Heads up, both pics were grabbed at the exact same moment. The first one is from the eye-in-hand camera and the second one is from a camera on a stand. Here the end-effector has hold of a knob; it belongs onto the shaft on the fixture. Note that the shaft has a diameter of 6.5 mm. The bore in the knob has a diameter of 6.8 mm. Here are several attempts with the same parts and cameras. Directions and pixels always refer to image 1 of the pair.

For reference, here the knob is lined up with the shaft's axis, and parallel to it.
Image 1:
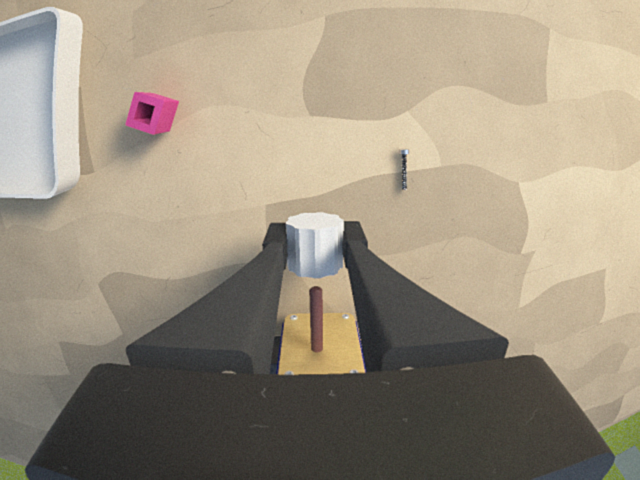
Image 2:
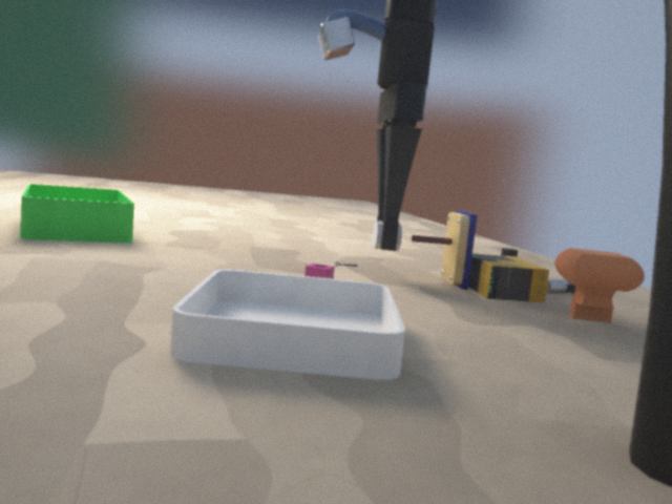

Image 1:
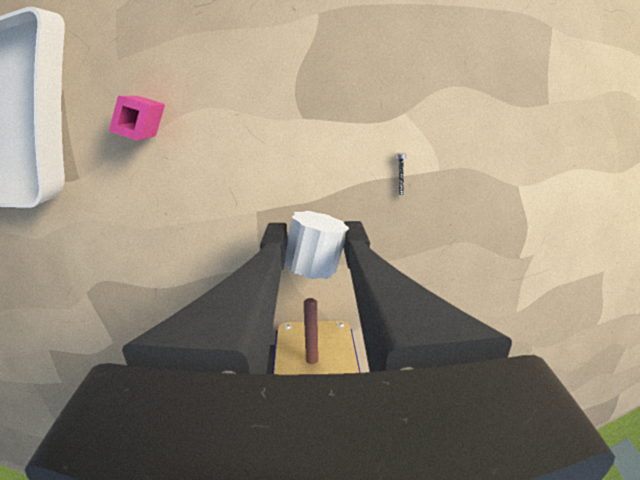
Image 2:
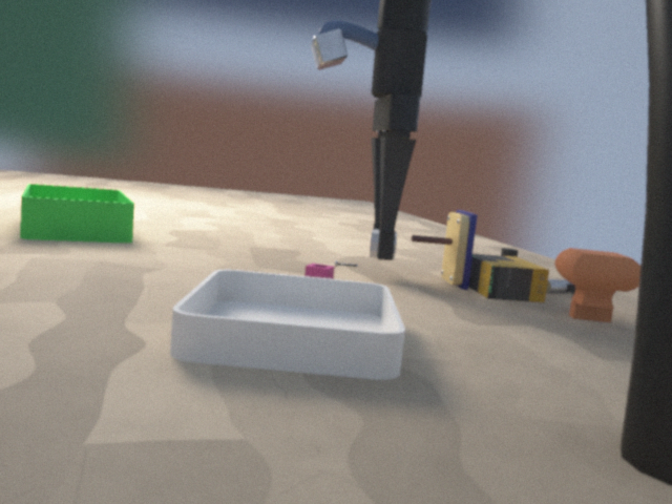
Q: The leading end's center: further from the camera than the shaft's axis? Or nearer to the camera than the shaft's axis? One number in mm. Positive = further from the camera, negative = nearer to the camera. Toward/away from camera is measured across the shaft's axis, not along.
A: 8
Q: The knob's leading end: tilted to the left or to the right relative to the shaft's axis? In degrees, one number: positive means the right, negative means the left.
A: -14.1

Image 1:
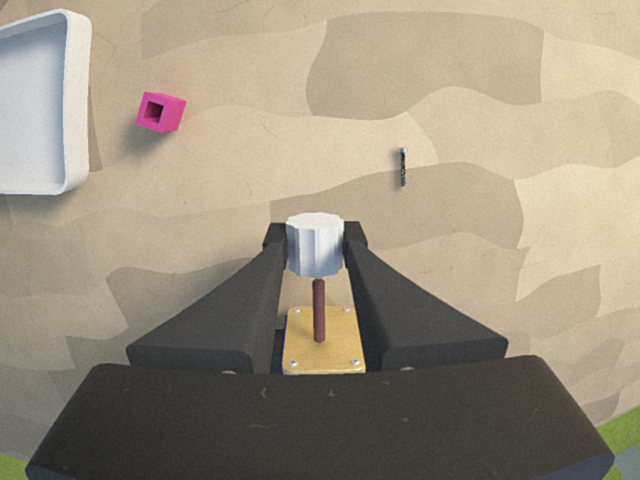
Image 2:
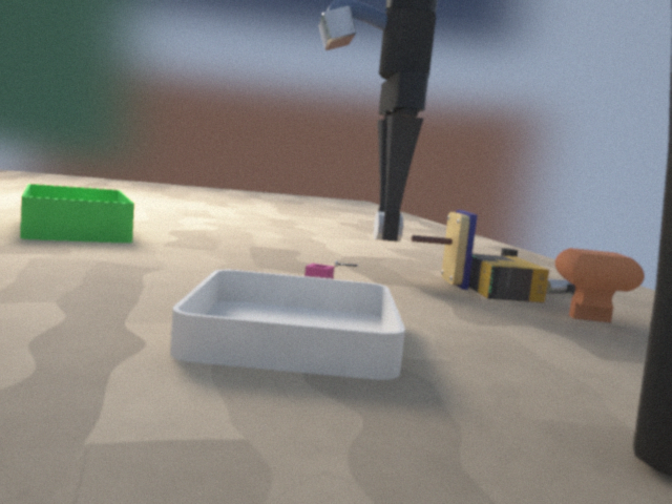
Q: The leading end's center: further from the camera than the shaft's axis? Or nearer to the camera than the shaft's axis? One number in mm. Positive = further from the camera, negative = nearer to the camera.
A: -8
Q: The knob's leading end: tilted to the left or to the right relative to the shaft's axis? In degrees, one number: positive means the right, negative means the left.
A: 0.0

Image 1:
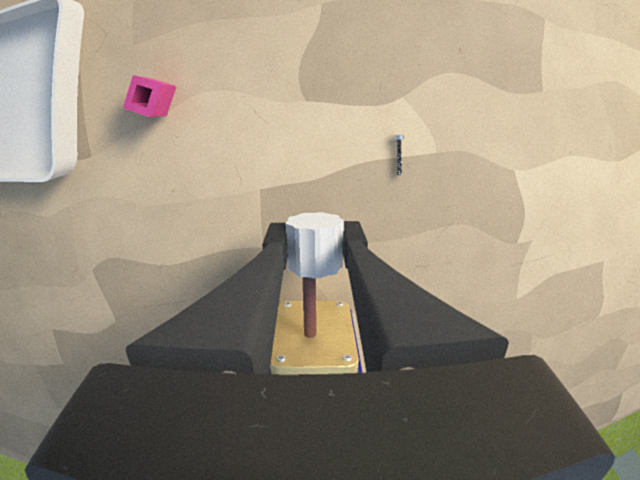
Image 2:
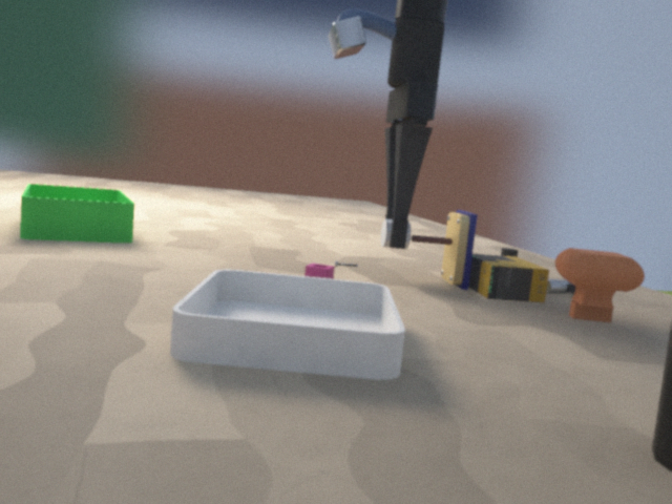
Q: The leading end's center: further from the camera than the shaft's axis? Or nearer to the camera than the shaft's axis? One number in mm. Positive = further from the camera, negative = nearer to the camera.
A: -2
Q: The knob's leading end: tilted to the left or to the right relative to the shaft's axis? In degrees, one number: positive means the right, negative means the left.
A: 0.6
